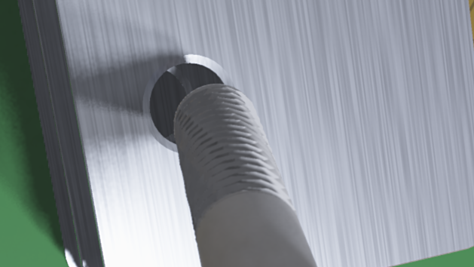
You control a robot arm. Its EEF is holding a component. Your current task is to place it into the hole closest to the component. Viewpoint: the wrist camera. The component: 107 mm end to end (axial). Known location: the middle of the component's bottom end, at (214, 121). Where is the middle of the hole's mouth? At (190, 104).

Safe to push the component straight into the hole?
No. Tilt the component's back end 22 degrees up in the image and 11 degrees away from the camera, pivoting on its leading end. Move the component 3.7 mm up in the image. Then guide it straight in.
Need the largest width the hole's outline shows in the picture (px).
84 px
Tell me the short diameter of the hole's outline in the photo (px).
79 px
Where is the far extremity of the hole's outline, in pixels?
(230, 106)
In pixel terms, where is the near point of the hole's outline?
(150, 103)
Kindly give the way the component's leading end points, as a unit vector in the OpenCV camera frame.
[0.00, -0.48, 0.88]
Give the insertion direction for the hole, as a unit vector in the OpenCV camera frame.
[-0.21, -0.12, 0.97]
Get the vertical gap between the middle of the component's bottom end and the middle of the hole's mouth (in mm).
20.1 mm
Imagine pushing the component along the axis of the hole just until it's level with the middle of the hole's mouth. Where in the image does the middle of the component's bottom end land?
(188, 119)
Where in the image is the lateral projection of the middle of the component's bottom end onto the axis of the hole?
(216, 105)
